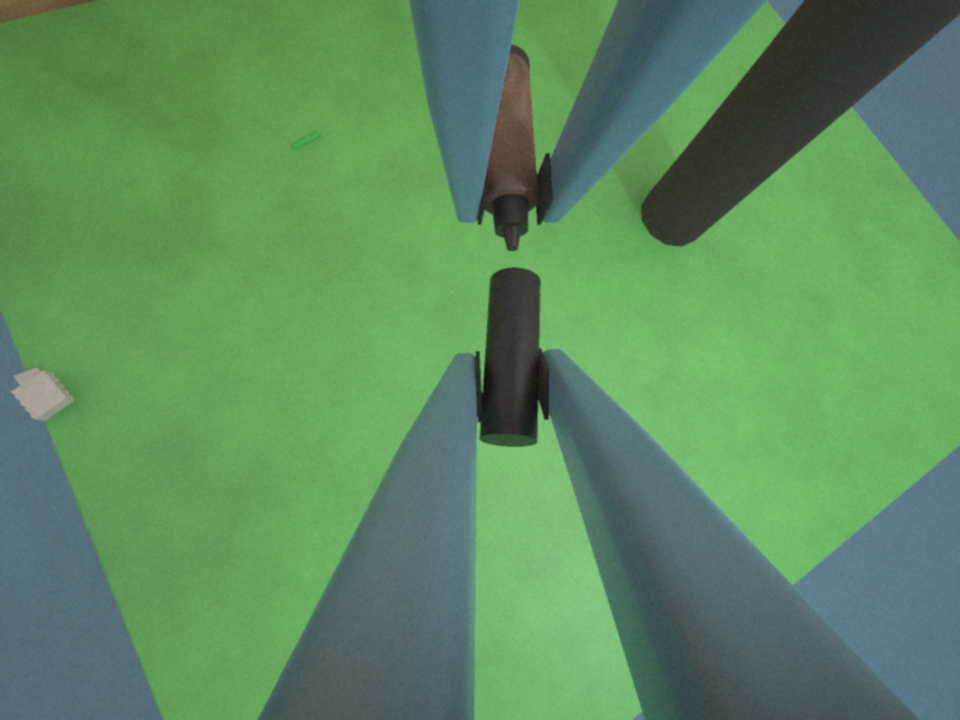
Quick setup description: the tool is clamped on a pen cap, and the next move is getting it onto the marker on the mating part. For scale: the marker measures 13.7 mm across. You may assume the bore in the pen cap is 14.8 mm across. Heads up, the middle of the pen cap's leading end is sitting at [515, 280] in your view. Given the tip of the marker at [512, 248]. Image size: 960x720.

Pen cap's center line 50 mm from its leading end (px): [509, 417]
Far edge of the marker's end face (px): [512, 251]
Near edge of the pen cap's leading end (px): [514, 266]
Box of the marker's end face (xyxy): [506, 246, 518, 251]
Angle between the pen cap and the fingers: 48.1°
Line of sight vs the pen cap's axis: 58.3°
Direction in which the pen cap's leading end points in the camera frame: [0.07, -0.92, 0.37]
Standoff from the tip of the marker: 11.6 mm
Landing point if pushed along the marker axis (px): [513, 250]
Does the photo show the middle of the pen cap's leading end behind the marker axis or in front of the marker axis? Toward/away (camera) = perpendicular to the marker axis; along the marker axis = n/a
Behind
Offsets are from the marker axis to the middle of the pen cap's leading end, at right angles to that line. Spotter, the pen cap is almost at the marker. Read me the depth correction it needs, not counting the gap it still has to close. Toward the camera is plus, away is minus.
+1.4 mm
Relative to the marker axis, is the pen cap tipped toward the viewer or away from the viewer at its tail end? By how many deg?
Toward, 10.9°
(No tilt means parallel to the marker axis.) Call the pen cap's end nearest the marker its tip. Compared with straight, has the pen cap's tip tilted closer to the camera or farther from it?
Farther from the camera.
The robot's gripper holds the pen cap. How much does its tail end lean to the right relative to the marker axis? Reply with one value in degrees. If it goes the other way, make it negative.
-5.0
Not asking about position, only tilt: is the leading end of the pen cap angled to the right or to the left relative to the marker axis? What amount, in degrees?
Right, 5.0°
